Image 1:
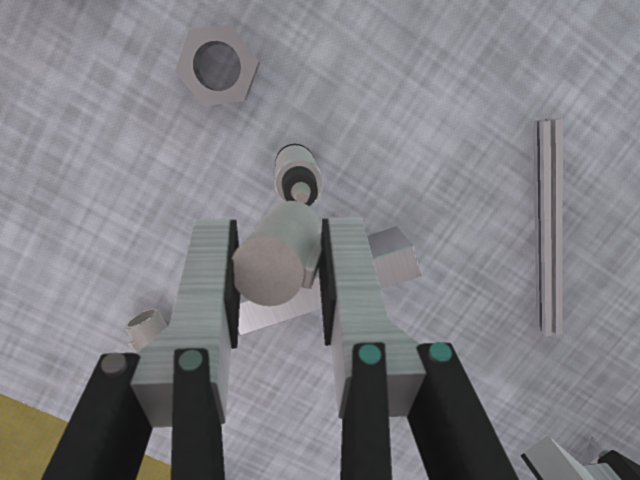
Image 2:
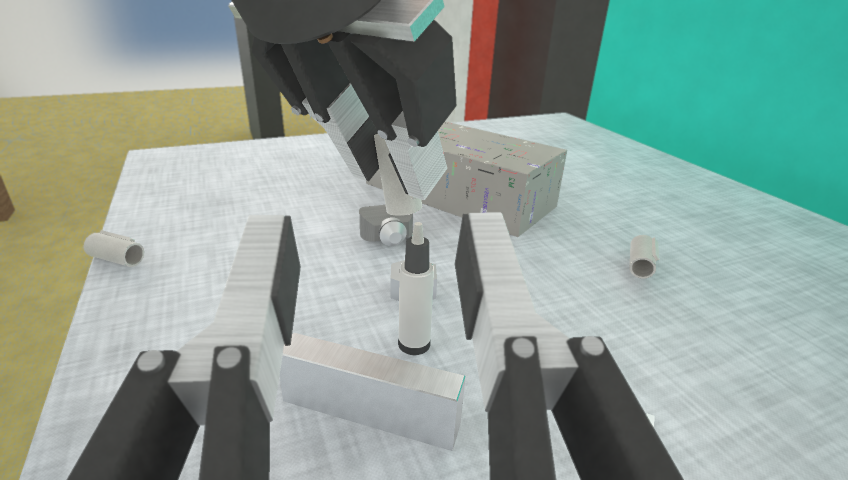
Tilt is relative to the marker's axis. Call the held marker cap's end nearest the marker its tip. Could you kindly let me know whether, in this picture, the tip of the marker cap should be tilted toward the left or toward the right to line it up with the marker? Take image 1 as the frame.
The tip should be tilted toward the left.

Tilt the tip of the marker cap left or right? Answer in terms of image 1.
Left

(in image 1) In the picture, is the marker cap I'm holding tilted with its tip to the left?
No

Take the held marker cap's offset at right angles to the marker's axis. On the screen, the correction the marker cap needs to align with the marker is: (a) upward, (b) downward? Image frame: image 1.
(a) upward

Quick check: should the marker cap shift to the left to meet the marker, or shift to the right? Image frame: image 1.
It should shift to the right.

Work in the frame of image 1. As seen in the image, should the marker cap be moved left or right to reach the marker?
Right
